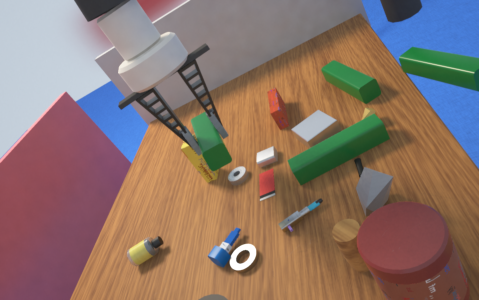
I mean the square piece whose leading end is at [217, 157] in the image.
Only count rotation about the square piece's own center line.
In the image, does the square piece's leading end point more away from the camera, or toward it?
toward
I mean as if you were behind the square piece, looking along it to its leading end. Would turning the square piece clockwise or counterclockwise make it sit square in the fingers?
clockwise
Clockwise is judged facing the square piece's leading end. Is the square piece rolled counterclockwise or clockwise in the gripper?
clockwise
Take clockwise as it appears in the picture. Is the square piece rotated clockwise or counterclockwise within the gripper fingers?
clockwise
